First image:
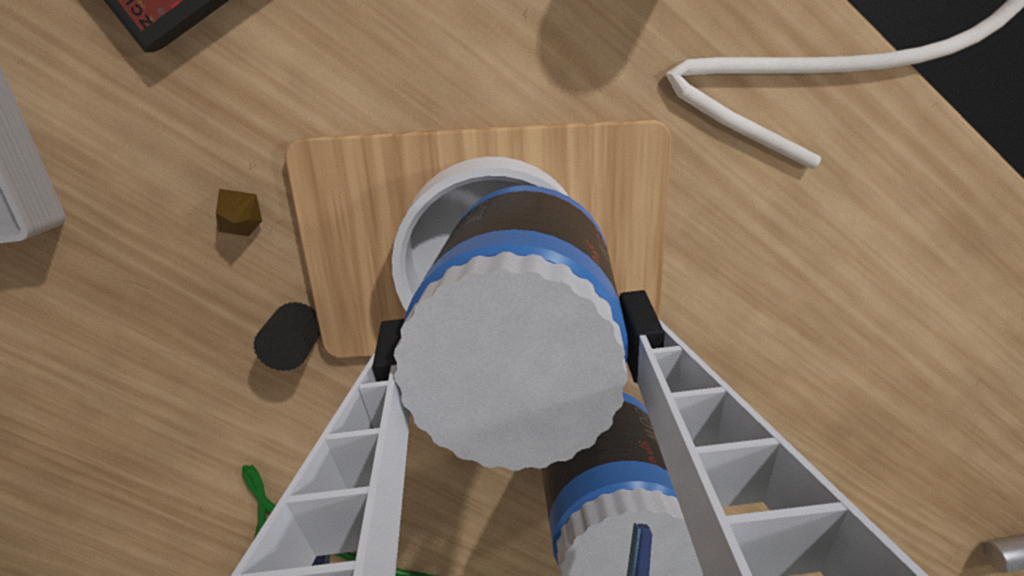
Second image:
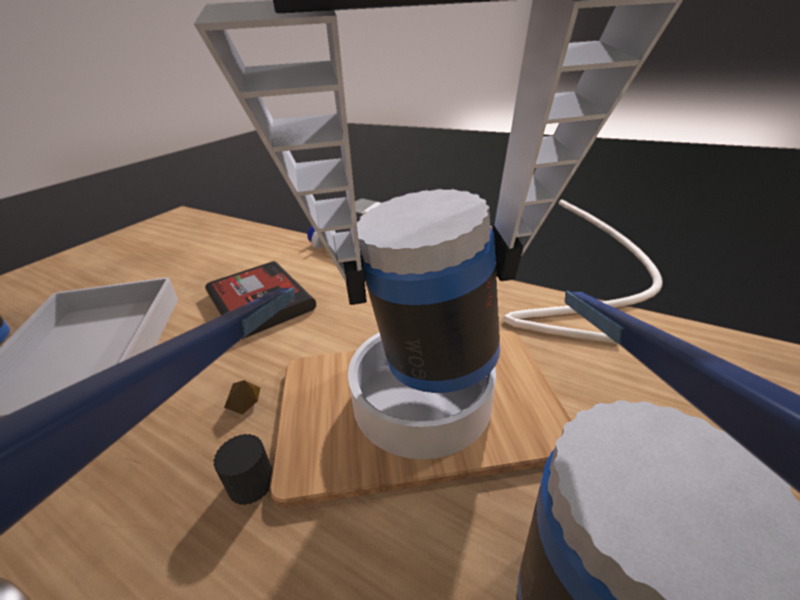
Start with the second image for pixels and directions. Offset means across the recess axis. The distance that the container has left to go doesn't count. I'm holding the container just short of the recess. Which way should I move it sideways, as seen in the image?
Left.
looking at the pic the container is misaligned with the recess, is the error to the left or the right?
to the right
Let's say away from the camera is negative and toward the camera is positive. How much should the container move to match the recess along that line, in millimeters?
+6.2 mm
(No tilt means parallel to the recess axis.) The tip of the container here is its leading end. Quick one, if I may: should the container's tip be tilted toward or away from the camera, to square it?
Toward
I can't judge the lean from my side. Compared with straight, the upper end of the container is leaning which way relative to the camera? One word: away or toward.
toward
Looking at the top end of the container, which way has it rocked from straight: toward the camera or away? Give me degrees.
Toward the camera, 1.8°
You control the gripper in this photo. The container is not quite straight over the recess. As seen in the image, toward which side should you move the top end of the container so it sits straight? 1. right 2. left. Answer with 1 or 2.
1
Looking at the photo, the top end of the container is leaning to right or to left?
left
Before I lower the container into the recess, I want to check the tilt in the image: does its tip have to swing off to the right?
No
